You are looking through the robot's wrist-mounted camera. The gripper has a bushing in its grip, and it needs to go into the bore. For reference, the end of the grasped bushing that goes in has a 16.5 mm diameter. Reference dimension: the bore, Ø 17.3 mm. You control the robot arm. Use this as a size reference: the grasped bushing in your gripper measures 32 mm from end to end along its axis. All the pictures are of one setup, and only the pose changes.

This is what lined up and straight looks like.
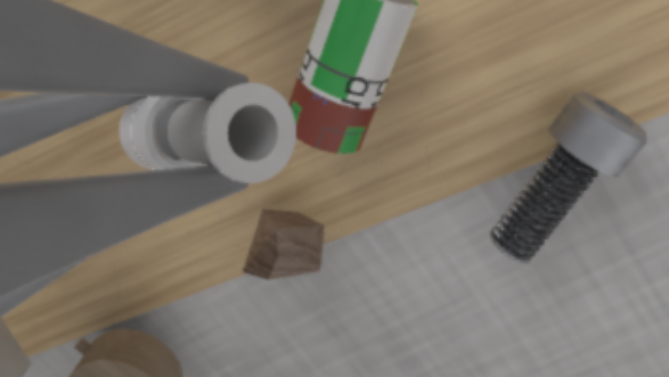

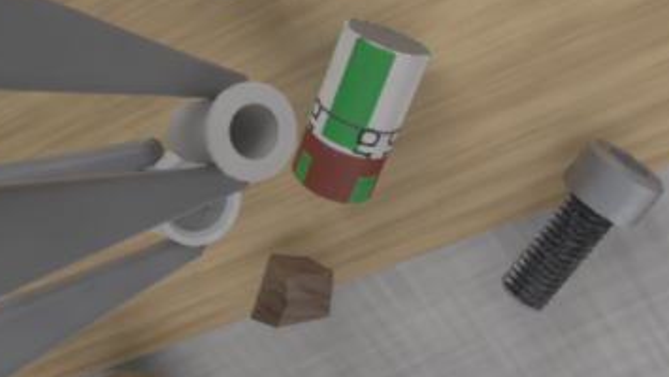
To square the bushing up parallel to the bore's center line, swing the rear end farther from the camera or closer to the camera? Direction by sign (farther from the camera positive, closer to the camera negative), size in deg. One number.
-1

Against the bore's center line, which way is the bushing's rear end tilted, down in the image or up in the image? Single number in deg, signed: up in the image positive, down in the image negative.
+1

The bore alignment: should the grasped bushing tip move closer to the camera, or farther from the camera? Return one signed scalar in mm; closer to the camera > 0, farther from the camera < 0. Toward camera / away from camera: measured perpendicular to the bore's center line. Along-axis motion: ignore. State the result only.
-4.3

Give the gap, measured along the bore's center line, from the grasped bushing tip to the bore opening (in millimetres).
0.9 mm

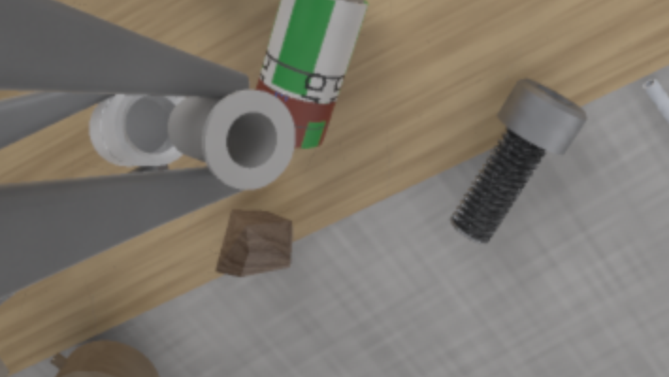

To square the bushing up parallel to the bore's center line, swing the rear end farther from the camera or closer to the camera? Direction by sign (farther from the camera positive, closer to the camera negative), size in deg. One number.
+5

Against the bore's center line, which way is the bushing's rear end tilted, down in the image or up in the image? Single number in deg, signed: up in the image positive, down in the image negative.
-8

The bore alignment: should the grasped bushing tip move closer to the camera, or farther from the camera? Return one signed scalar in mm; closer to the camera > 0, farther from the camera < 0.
+2.5

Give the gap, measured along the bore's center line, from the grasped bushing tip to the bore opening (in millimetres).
21.1 mm
